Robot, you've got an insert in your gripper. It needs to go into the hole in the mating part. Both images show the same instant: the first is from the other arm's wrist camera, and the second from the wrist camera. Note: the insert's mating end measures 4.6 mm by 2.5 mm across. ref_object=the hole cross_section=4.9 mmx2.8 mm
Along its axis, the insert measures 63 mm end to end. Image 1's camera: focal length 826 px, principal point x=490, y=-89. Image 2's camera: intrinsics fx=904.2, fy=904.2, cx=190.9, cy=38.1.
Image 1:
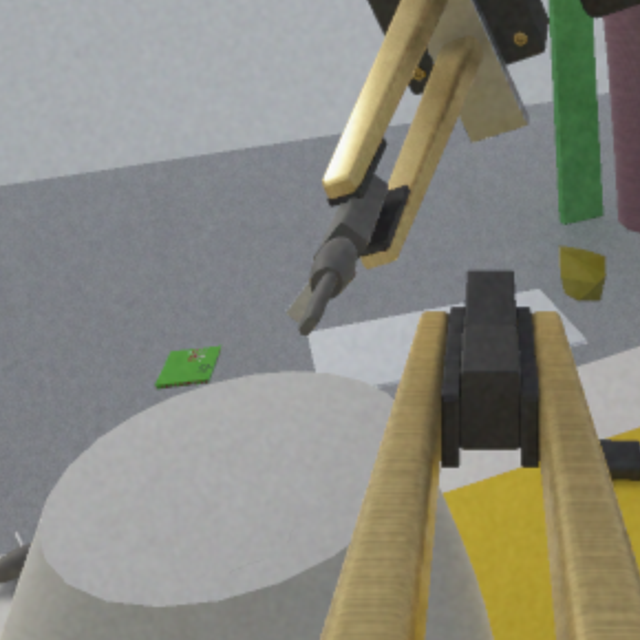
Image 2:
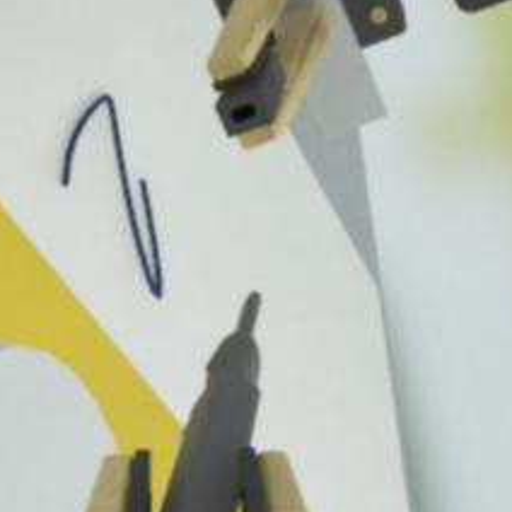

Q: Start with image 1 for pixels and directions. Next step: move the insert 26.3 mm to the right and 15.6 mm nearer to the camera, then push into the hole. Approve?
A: Not yet. Turn the insert 37° clockwise, as seen from its tail end. Then make that move, and guide it straight in.
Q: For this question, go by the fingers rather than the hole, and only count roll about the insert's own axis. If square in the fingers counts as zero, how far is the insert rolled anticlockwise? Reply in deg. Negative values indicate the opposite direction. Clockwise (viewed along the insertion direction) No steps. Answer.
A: -30
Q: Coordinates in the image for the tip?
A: x=307, y=326
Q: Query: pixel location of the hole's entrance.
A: x=490, y=300
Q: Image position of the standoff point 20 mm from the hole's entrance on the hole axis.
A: x=490, y=245
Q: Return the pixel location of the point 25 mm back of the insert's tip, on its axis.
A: x=336, y=260
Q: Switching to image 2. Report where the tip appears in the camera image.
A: x=253, y=298
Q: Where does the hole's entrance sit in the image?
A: x=243, y=113
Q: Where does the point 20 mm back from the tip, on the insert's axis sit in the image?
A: x=235, y=365
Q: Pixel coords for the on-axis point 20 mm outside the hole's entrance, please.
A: x=225, y=153
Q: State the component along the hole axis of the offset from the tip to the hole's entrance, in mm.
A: 10.6 mm
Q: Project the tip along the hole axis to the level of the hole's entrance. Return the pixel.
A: x=260, y=269
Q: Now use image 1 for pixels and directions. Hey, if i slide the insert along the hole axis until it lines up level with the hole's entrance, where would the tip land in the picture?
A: x=291, y=362
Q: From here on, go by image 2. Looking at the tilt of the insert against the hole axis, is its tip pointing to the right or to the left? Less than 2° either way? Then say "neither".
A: neither
